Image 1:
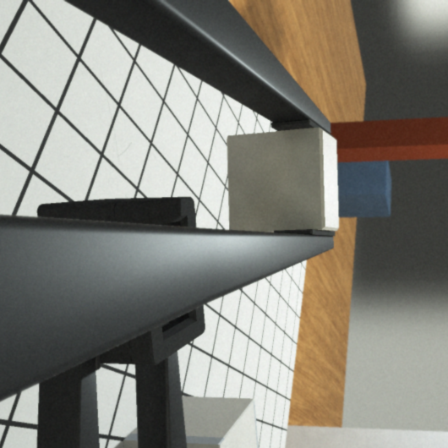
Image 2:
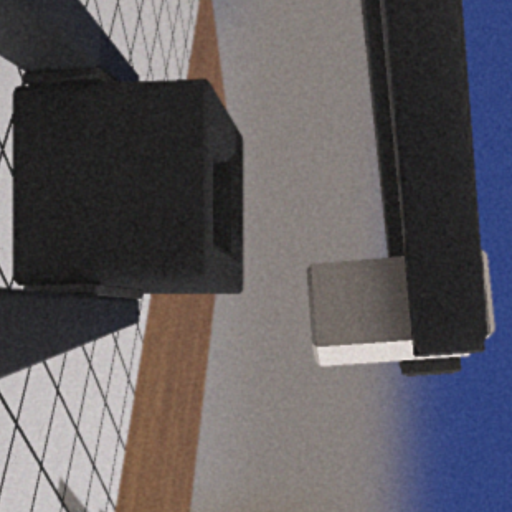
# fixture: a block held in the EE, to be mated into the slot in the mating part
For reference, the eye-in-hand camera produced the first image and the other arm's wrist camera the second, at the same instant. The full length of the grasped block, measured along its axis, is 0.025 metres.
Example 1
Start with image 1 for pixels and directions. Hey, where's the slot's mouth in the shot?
[175, 275]

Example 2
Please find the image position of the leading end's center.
[238, 187]

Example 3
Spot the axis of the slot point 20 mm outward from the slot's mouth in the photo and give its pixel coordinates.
[255, 275]

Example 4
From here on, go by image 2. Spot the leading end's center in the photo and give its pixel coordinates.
[311, 319]

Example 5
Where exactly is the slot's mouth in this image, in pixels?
[228, 199]

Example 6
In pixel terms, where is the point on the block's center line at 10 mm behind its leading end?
[376, 314]

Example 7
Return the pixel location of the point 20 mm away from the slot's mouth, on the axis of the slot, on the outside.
[377, 196]

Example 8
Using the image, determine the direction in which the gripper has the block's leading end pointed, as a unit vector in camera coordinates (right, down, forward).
[-0.99, 0.08, 0.12]

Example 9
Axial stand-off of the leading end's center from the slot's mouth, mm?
10.3 mm

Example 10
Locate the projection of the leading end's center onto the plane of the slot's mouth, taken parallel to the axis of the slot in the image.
[245, 319]

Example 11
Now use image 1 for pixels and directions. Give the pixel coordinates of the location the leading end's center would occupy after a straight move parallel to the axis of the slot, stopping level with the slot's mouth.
[201, 188]

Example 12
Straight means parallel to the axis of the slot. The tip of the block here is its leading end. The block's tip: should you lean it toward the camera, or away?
toward

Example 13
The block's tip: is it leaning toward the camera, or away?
away

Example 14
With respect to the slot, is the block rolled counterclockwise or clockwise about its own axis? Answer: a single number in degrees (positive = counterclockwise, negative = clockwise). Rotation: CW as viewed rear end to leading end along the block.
-9

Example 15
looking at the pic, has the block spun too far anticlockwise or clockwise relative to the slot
clockwise

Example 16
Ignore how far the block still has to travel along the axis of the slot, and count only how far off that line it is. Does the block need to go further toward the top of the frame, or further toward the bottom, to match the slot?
Further toward the bottom

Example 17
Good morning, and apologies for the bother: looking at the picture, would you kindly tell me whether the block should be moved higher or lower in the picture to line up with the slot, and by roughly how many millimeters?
Lower, by 21.7 mm

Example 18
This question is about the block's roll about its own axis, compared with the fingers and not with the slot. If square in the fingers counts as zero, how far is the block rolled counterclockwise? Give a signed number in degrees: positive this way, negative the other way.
0

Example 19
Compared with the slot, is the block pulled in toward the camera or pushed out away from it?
Pushed out

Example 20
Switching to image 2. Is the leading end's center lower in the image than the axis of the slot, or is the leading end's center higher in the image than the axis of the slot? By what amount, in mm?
lower, 17.4 mm
